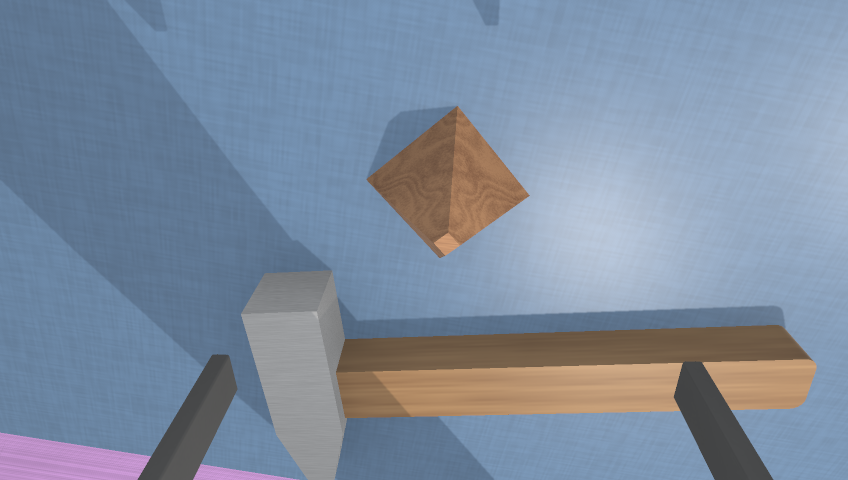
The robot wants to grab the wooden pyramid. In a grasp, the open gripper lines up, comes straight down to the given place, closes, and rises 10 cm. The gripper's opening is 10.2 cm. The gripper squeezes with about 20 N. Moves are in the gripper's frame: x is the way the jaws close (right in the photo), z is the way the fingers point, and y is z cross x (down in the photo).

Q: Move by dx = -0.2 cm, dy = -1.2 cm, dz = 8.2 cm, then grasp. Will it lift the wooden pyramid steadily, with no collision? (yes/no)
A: no

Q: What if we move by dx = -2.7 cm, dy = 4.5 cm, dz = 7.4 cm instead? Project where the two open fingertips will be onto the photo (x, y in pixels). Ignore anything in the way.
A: [257, 329] and [514, 332]

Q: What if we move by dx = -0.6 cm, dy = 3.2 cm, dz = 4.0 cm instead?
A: [278, 359] and [591, 364]
